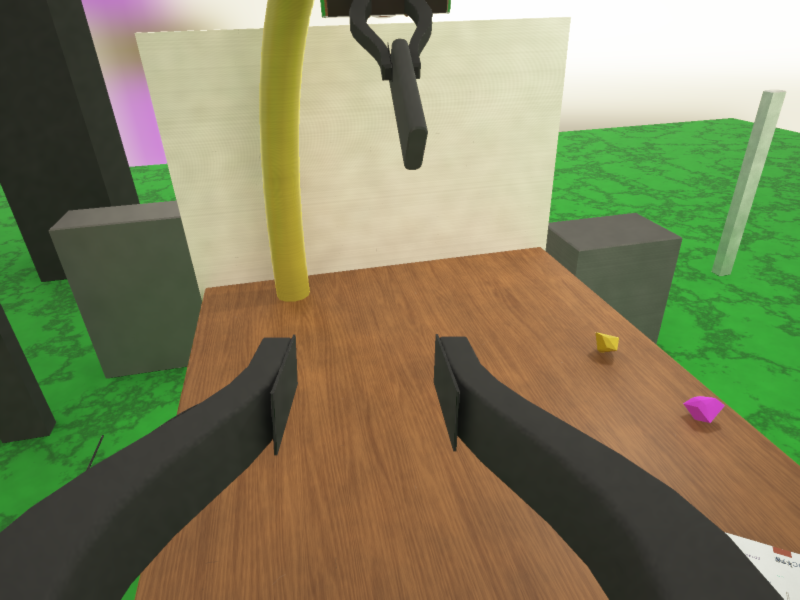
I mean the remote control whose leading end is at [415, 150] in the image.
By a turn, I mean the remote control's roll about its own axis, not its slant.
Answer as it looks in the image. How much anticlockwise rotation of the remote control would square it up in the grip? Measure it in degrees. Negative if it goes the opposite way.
5.3
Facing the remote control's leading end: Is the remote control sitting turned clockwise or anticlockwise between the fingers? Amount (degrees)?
5.3 degrees clockwise
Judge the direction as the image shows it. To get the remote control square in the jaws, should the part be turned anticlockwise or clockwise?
anticlockwise
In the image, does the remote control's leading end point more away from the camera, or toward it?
toward
